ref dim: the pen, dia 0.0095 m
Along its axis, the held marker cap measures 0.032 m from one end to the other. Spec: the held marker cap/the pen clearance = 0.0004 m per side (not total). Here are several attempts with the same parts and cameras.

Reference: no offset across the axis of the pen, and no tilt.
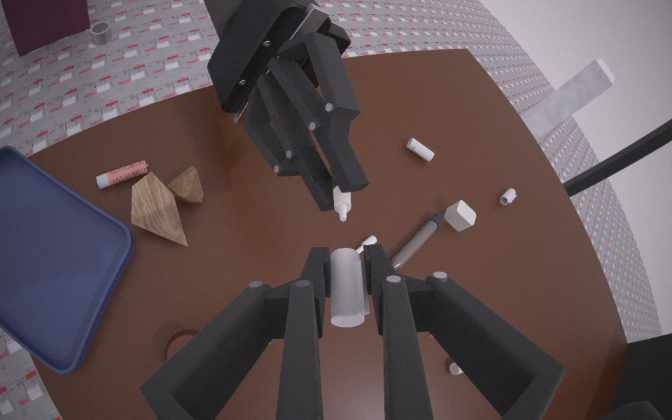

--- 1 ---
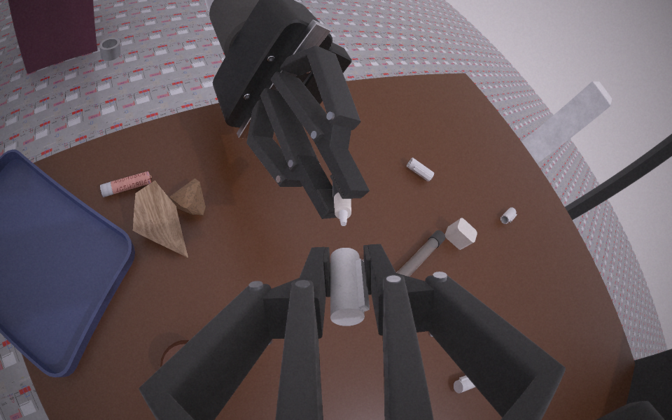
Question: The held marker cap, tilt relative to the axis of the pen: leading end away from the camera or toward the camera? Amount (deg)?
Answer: 0.0°

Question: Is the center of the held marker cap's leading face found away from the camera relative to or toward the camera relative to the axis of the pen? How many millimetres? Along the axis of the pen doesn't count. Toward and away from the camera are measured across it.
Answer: Away, 0.3 mm

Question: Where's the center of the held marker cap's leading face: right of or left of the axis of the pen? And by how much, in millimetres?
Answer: Left, 0.1 mm

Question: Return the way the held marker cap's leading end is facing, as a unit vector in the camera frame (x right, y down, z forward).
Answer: [-0.01, -0.63, 0.78]

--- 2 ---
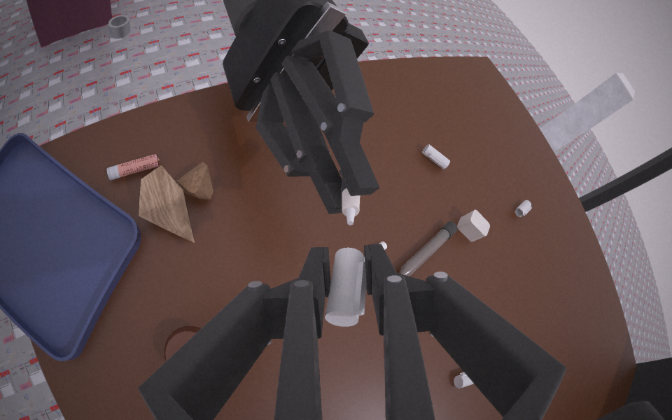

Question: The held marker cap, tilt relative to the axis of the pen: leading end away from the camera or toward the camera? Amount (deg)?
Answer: Away, 0.9°

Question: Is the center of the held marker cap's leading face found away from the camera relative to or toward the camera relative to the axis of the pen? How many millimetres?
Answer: Away, 2.5 mm

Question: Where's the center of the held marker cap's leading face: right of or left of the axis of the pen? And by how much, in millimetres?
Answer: Right, 0.1 mm

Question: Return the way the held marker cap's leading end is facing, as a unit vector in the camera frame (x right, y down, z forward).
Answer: [0.12, -0.68, 0.72]

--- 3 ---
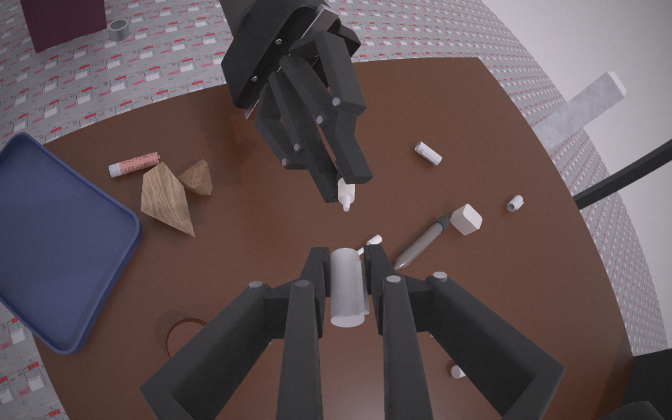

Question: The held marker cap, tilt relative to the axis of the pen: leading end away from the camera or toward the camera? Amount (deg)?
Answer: Toward, 1.6°

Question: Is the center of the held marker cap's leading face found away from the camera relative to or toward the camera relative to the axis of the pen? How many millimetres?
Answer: Away, 1.7 mm

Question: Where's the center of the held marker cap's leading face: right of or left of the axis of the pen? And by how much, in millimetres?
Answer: Left, 0.5 mm

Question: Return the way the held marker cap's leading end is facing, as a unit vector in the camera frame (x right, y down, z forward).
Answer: [-0.02, -0.70, 0.71]

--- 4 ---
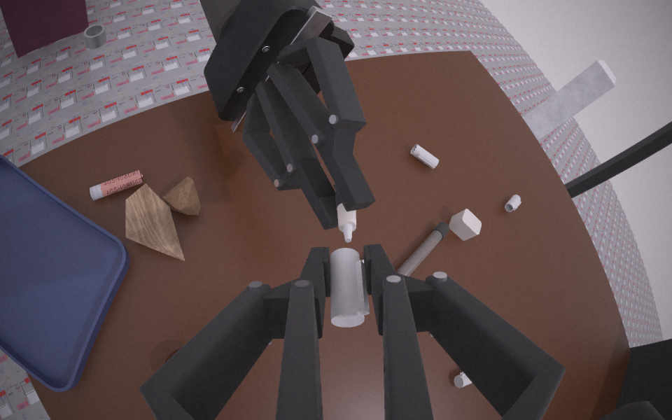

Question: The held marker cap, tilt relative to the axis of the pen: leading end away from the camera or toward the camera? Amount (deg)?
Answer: Toward, 0.4°

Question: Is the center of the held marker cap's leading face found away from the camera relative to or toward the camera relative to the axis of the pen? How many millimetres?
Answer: Away, 0.1 mm

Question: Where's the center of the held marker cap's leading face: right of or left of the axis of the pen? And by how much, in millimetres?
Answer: Left, 1.9 mm

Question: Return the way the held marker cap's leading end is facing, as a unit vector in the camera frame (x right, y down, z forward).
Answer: [-0.02, -0.71, 0.71]
